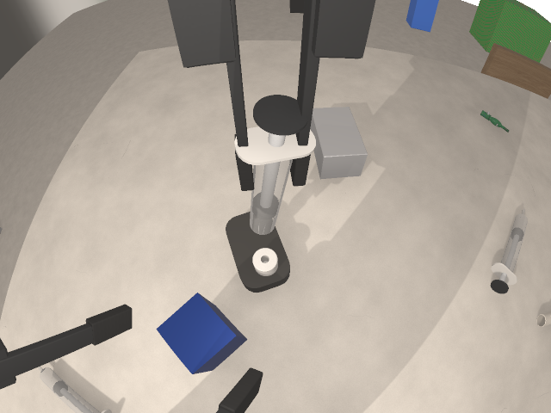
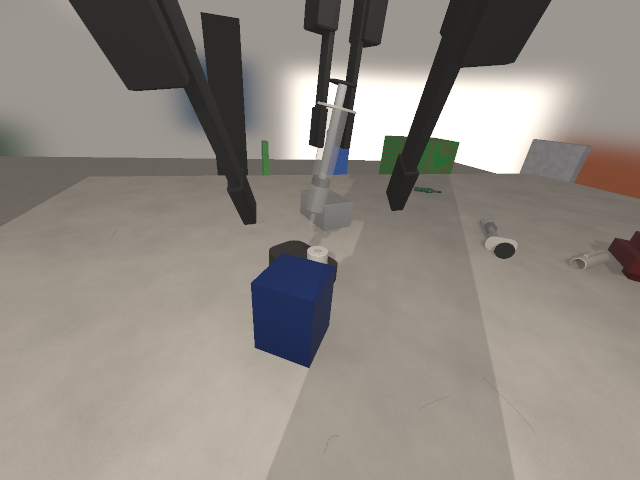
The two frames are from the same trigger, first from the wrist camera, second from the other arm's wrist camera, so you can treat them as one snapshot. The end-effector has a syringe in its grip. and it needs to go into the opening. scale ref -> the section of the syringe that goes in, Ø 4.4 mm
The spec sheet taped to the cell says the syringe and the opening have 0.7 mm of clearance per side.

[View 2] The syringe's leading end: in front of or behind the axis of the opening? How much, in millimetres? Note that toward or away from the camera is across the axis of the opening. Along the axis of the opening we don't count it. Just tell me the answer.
11.0 mm behind
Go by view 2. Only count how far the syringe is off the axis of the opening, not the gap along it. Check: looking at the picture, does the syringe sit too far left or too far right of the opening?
Too far left
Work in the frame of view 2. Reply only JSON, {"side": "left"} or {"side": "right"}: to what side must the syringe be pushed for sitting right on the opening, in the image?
{"side": "right"}
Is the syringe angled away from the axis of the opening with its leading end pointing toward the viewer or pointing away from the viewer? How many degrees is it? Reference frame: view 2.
1° toward
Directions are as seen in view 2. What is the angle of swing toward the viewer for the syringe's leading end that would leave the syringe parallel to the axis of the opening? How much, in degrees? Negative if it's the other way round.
-1
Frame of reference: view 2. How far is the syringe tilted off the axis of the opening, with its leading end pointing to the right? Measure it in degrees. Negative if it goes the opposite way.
-9
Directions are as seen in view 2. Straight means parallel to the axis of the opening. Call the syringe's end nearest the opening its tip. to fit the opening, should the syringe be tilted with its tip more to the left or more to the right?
right
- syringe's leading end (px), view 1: (260, 232)
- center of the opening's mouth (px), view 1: (264, 259)
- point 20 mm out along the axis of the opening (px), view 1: (262, 248)
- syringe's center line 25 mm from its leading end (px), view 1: (263, 216)
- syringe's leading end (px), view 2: (310, 226)
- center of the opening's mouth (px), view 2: (317, 250)
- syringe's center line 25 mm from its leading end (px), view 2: (317, 198)
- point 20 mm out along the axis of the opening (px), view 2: (319, 228)
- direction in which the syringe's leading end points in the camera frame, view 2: [-0.22, 0.88, 0.42]
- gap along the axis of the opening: 16.6 mm
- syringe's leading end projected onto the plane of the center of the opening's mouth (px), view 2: (309, 243)
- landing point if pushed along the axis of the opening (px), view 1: (262, 242)
